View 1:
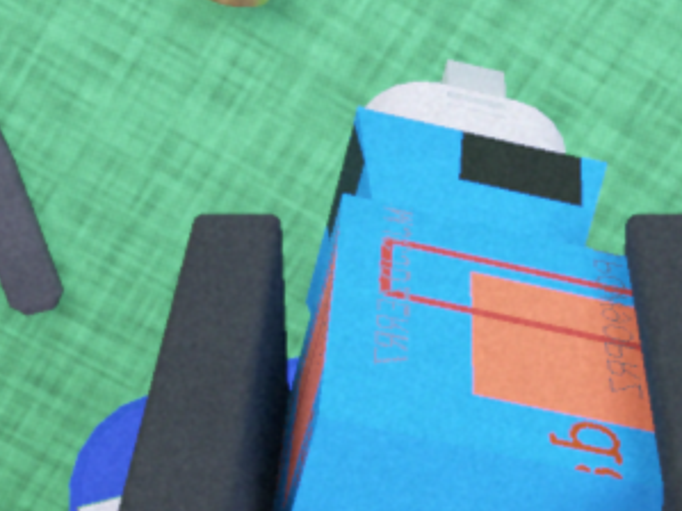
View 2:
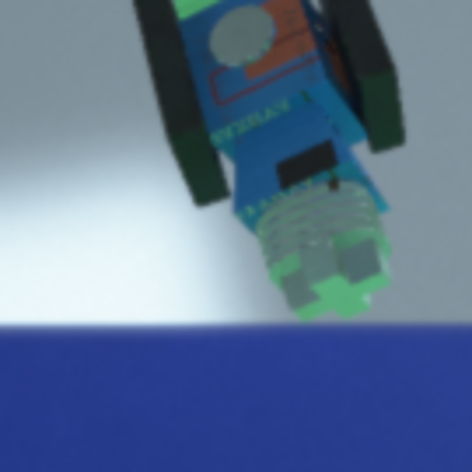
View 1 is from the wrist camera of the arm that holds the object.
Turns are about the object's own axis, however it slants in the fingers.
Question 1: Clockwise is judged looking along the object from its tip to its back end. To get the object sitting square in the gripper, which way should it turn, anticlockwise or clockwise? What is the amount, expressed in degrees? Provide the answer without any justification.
clockwise, 14 deg
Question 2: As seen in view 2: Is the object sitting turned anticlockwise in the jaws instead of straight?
yes
